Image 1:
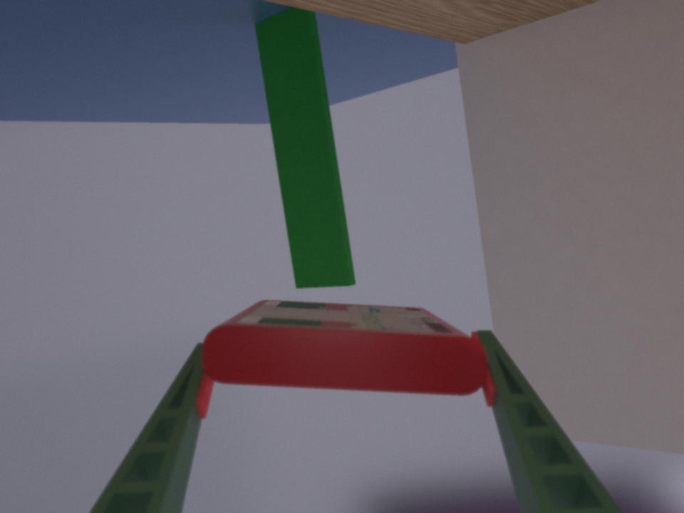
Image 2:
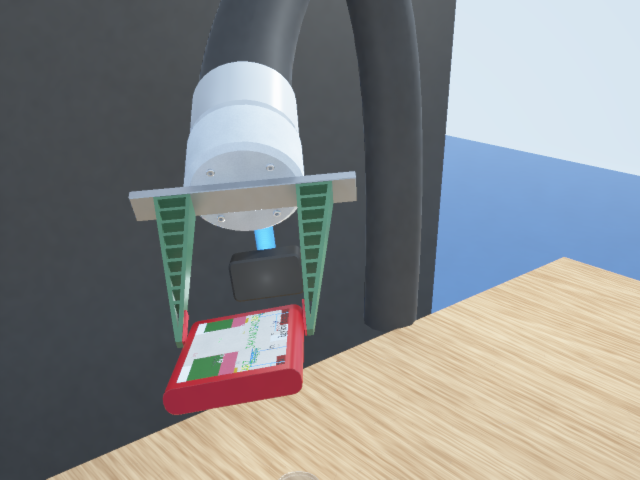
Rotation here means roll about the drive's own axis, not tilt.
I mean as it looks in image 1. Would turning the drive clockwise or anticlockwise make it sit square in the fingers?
Anticlockwise
